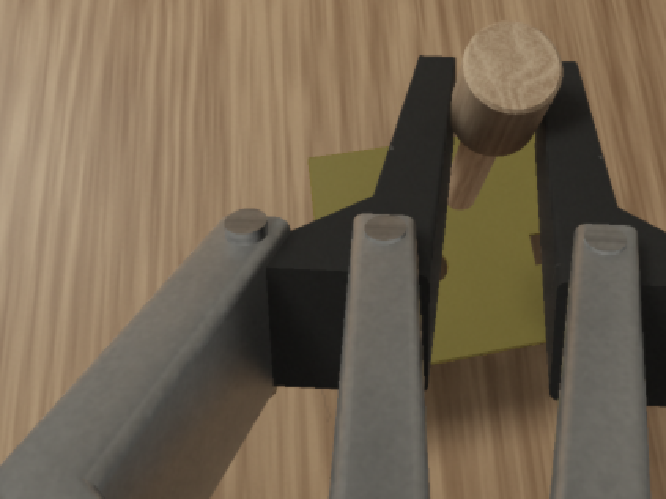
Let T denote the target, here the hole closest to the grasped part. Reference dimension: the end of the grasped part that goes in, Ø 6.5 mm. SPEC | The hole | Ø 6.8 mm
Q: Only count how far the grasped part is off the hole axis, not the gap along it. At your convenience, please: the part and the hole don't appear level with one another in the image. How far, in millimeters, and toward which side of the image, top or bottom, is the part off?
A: Toward the top, 6.3 mm

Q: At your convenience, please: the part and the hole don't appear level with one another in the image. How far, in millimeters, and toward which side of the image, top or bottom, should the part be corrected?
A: Toward the bottom, 6.3 mm

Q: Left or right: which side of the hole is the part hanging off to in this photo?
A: right
